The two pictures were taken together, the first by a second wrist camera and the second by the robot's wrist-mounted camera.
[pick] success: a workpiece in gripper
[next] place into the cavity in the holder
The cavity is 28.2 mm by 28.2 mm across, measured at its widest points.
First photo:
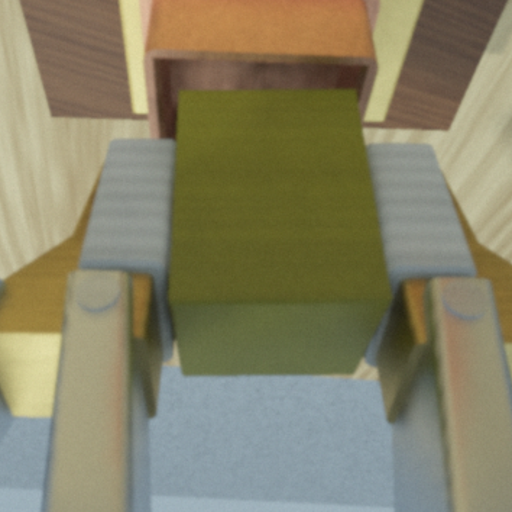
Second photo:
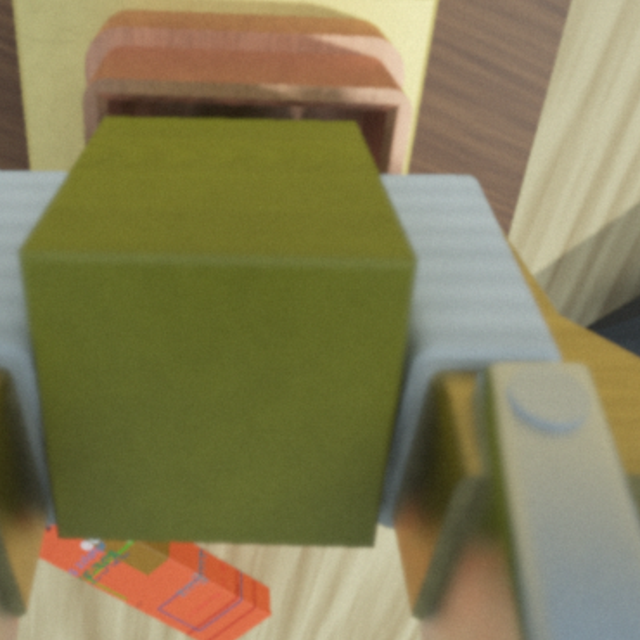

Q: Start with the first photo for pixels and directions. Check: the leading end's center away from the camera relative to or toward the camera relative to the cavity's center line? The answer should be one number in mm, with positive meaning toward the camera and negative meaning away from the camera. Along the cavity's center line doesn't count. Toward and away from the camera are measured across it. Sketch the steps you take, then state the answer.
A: The first photo: leading end at [263, 143], cavity at [254, 134]
The second photo: leading end at [228, 233], cavity at [240, 235]
Let g be the gap along the axis, d the offset away from the first photo's camera, and s the offset to the right in the first photo
s ≈ 1.4 mm
In the first photo it looks 1.3 mm out along the axis: 0.74 g + 0.68 d - 0.01 s = 1.3
In the second photo it looks -0.3 mm out along the axis: 0.44 g - 0.9 d = -0.3
Solving: g = 1.0 mm, d = 0.8 mm
So: -0.8

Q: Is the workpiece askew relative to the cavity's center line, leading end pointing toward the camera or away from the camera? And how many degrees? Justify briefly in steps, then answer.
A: If it were straight, the workpiece would be seen about 48° from end-on
It's seen about 51° from end-on
Its rear end leans 51 - 48 = 3° away from the camera, so its leading end points toward the camera
So: Toward, 3°

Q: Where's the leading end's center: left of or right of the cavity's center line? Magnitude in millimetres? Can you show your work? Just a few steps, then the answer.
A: Leading end at [263, 143], cavity at [254, 134]
Gap along the axis ≈ 1.0 mm
Pushed straight in, it lands at [263, 138]
Its miss has a component of 8.7 px right
Scale that way ≈ 6.37 px/mm
Offset = 8.7 / 6.37 = 1.4 mm
So: Right, 1.4 mm

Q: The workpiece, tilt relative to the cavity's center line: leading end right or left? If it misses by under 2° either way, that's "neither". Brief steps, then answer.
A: Leading end at [263, 143]
30 mm back along its center line: [272, 325]
If it were straight, that would be at [267, 320]
The difference has a component of 5.7 px right
At about 7.85 px/mm, that's 5.7 / 7.85 = 0.7 mm
Its rear end leans asin(0.7 / 30) = 1° that way, so its leading end points left
So: neither

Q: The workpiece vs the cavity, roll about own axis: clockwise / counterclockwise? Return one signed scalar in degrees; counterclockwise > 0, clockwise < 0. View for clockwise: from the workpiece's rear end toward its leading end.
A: 2
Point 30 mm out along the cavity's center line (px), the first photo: [256, 310]
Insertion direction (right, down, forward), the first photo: [0.02, -0.78, 0.62]
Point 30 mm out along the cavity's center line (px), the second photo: [246, 413]
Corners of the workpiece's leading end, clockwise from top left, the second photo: [109, 119], [350, 124], [330, 331], [123, 326]
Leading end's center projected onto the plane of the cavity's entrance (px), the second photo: [228, 228]
